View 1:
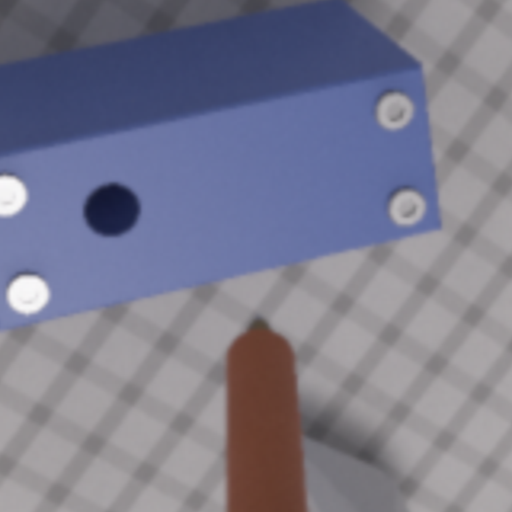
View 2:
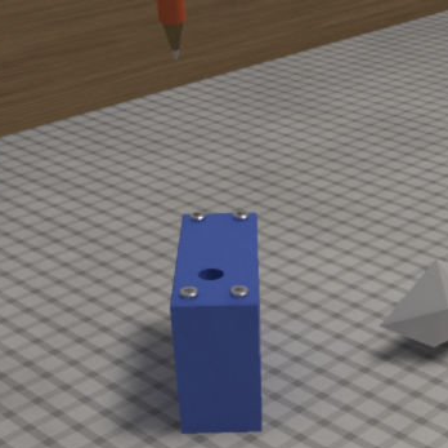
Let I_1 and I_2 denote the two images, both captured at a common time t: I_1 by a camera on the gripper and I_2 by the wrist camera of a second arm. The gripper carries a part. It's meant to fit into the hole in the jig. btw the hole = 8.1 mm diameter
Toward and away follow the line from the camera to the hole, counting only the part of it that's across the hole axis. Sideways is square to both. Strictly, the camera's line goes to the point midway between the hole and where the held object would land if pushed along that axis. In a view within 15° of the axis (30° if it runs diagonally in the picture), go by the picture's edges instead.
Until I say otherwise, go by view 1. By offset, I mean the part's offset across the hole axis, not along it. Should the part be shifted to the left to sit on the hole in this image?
Yes
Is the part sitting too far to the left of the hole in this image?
No
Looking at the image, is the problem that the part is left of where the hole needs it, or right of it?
It's right of it.
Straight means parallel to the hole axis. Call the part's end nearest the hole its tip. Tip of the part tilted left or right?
Right
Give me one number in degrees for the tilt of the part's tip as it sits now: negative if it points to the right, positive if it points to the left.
-11°
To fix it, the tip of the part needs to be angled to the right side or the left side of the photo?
It needs to be angled to the left side.
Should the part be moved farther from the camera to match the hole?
Yes
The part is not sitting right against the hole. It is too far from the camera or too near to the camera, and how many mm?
Too near to the camera, by 3.8 mm.
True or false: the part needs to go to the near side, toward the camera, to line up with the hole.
False
